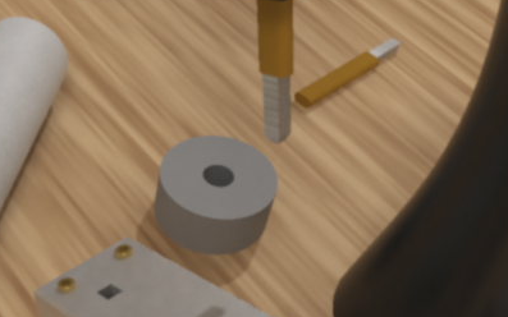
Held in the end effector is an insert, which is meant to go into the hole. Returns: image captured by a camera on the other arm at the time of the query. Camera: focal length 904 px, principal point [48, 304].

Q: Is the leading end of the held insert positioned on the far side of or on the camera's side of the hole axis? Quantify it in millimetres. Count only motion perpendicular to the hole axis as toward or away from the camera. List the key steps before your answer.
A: Tip at [277, 140], hole at [109, 291]
Gap along the axis ≈ 27.2 mm
Pushed straight in, it lands at [282, 256]
Its miss has a component of 15.7 px away from the camera
Scale that way ≈ 2.81 px/mm
Offset = 15.7 / 2.81 = 5.6 mm
Final answer: far side, 5.6 mm
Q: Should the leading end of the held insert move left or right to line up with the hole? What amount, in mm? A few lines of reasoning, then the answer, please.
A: Tip at [277, 140], hole at [109, 291]
Gap along the axis ≈ 27.2 mm
Pushed straight in, it lands at [282, 256]
Its miss has a component of 175.6 px right
Scale that way ≈ 4.82 px/mm
Offset = 175.6 / 4.82 = 36.4 mm
Final answer: left, 36.4 mm
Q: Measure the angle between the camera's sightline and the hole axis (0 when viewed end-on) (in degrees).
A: 53 degrees
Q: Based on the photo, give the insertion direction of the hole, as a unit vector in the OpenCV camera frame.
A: [0.18, 0.78, 0.59]
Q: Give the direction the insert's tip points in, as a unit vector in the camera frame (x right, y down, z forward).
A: [0.17, 0.79, 0.59]
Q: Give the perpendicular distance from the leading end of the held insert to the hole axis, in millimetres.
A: 36.9 mm
